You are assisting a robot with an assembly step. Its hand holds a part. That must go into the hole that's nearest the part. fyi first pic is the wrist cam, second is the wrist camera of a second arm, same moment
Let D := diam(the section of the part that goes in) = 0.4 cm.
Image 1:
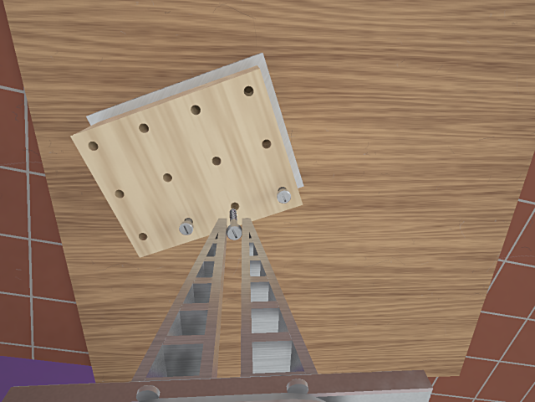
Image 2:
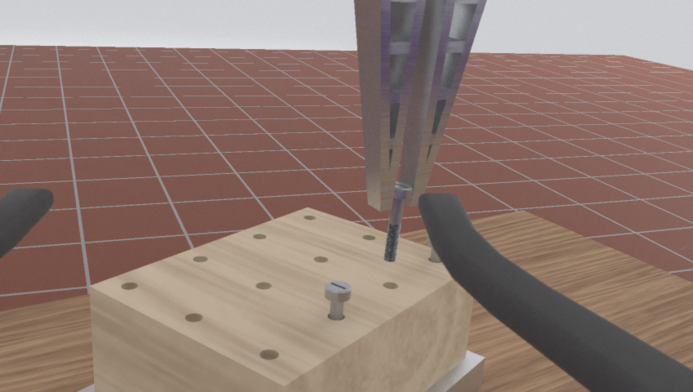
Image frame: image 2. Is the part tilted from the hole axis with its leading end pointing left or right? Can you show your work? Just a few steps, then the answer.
Leading end at (389, 260)
20 mm back along its center line: (398, 199)
If it were straight, that would be at (395, 199)
The difference has a component of 3.1 px right
At about 3.29 px/mm, that's 3.1 / 3.29 = 0.9 mm
Its tail end leans asin(0.9 / 20) = 3° that way, so its leading end points left
=> Left

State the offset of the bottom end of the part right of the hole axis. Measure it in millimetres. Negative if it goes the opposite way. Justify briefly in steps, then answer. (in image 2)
Leading end at (389, 260), hole at (390, 285)
Gap along the axis ≈ 8.7 mm
Pushed straight in, it lands at (387, 285)
Its miss has a component of 3.4 px left
Scale that way ≈ 3.17 px/mm
Offset = 3.4 / 3.17 = 1.1 mm
=> -1.1
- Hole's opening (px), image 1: (234, 206)
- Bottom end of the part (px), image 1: (232, 211)
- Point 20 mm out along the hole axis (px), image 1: (234, 222)
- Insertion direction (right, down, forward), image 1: [-0.06, -0.40, 0.91]
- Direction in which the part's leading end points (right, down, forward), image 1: [-0.12, -0.40, 0.91]
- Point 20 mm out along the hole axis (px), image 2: (396, 226)
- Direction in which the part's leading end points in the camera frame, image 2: [-0.12, 0.95, 0.29]
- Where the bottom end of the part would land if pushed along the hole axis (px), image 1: (233, 205)

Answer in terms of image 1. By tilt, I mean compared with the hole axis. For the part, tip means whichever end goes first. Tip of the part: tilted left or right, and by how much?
Left by 4°

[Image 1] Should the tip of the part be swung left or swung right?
It should be swung right.
